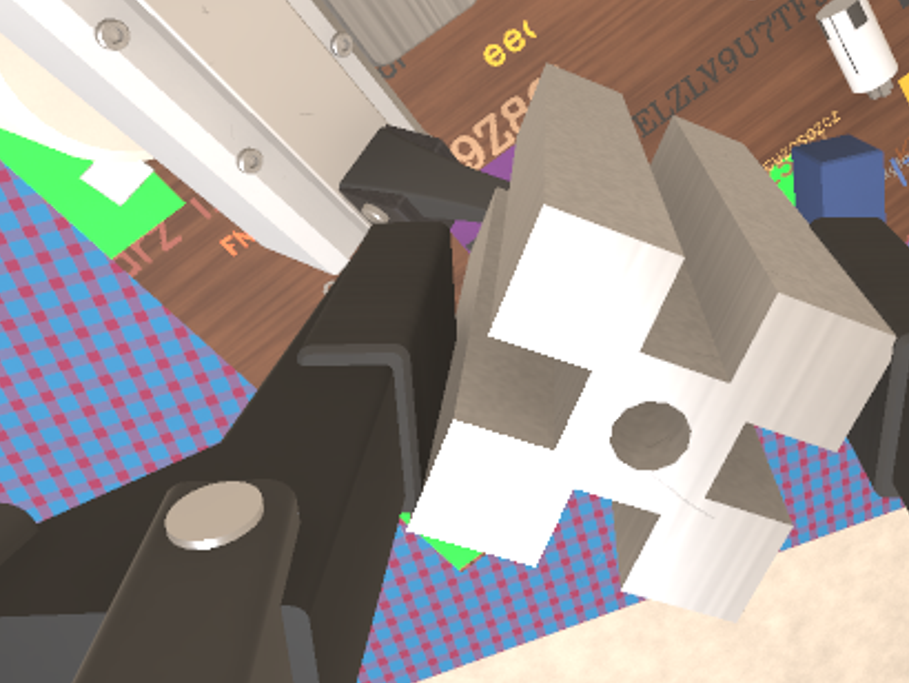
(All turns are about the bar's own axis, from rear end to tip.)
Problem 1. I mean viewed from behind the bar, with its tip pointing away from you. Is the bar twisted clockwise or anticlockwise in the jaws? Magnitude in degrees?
23° clockwise
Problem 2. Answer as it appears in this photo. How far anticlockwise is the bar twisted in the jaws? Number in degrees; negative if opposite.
-23
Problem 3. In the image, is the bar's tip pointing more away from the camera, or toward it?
away
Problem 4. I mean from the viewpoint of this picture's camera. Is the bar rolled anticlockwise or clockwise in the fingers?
clockwise
